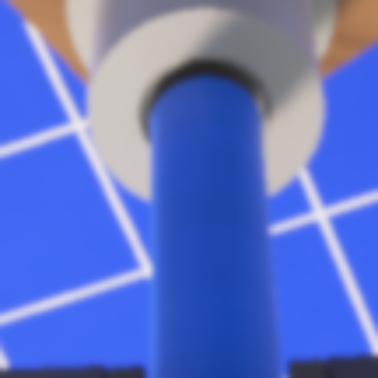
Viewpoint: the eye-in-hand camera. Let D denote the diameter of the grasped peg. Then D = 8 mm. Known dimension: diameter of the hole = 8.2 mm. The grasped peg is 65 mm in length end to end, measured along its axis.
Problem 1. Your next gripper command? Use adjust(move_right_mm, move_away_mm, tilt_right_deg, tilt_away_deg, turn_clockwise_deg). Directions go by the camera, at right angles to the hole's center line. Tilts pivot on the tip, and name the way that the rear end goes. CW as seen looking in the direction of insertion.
adjust(0.0, 0.0, 0, 0, 0)
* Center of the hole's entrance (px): [205, 114]
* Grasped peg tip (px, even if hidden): [205, 122]
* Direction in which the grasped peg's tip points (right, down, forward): [-0.02, -0.54, 0.84]
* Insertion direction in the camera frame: [-0.02, -0.54, 0.84]
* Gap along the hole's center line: 1.2 mm
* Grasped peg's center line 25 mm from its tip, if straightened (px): [213, 327]
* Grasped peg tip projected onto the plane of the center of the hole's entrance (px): [205, 113]
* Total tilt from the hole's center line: 0°
